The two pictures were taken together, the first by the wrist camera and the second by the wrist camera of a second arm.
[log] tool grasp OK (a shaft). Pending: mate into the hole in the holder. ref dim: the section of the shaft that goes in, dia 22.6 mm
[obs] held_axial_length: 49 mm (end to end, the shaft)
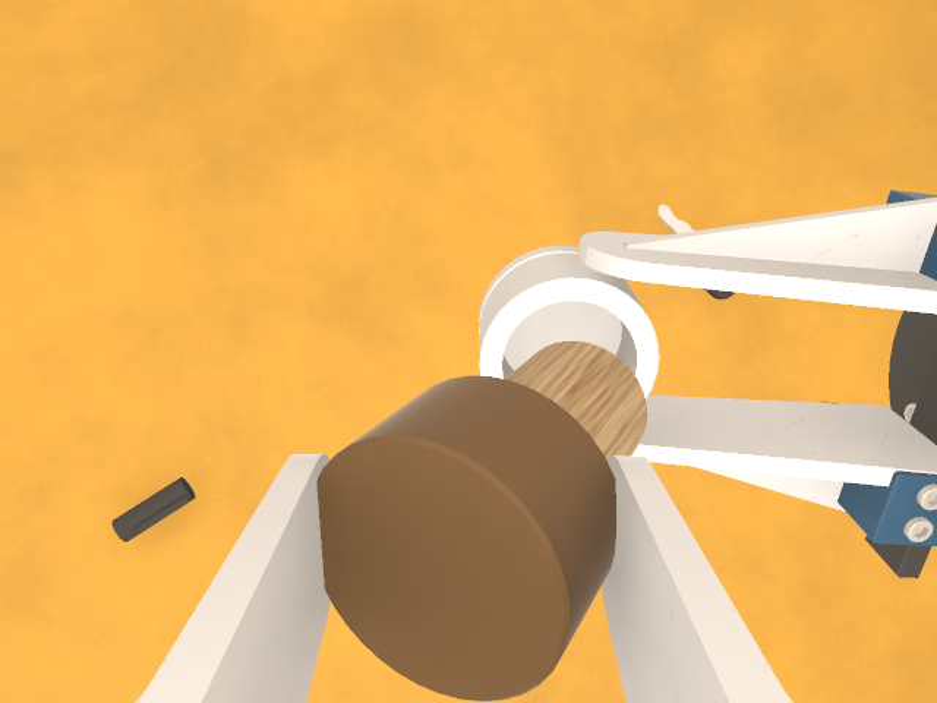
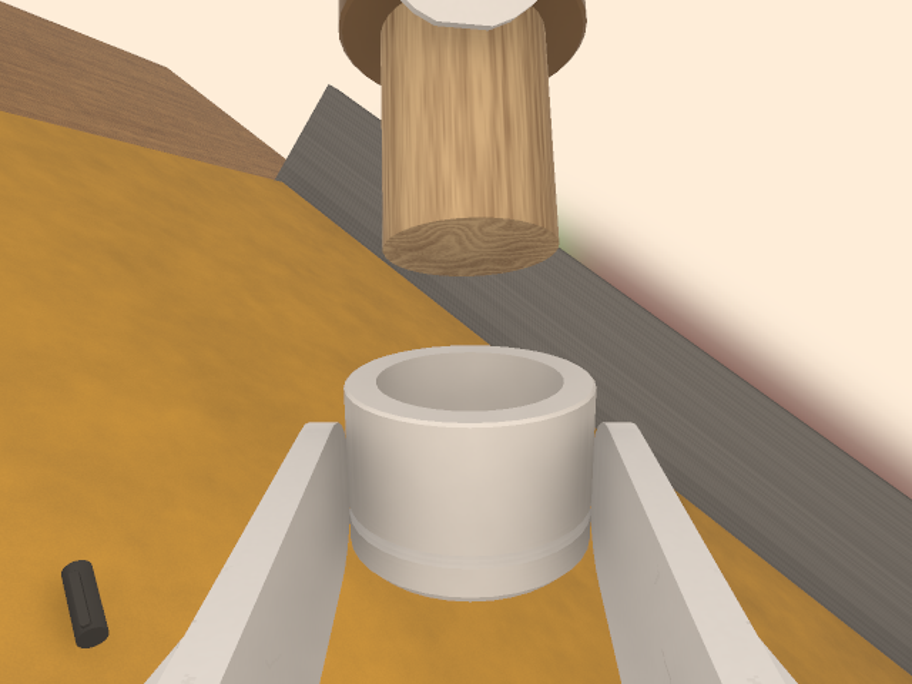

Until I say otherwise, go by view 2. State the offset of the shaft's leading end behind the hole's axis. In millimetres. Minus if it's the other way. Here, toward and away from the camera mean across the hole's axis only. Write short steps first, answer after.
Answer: View 2: tip at (470, 250), hole at (469, 378)
View 1: tip at (579, 405), hole at (569, 364)
Let g be the gap along the axis, d the offset away from view 2's camera, and s the offset to the right in view 2
s ≈ 0.2 mm
In view 2 it looks 16.5 mm out along the axis: 0.95 g + 0.31 d = 16.5
In view 1 it looks -0.2 mm across the axis (right is positive): -0.91 d + 0.41 s = -0.2
Solving: g = 17.3 mm, d = 0.3 mm
So: +0.3
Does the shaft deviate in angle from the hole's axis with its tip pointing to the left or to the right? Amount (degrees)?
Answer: 2 degrees right
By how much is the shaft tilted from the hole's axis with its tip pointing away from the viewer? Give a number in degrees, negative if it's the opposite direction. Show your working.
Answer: If it were straight, the shaft would be seen about 82° from end-on
It's seen about 109° from end-on
Its rear end leans 109 - 82 = 27° away from the viewer, so its tip points toward the viewer
So: -27
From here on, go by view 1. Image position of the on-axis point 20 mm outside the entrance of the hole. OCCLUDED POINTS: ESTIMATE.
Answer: (583, 414)
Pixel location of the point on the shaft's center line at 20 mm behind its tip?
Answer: (531, 459)
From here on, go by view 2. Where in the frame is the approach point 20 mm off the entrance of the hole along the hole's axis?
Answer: (469, 228)
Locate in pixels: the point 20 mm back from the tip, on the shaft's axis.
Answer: (465, 109)
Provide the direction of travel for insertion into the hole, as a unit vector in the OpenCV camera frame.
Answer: [0.00, 0.97, 0.26]
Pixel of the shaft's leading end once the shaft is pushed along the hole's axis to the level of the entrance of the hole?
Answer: (471, 377)
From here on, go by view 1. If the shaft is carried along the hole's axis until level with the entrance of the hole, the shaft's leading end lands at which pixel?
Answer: (568, 363)
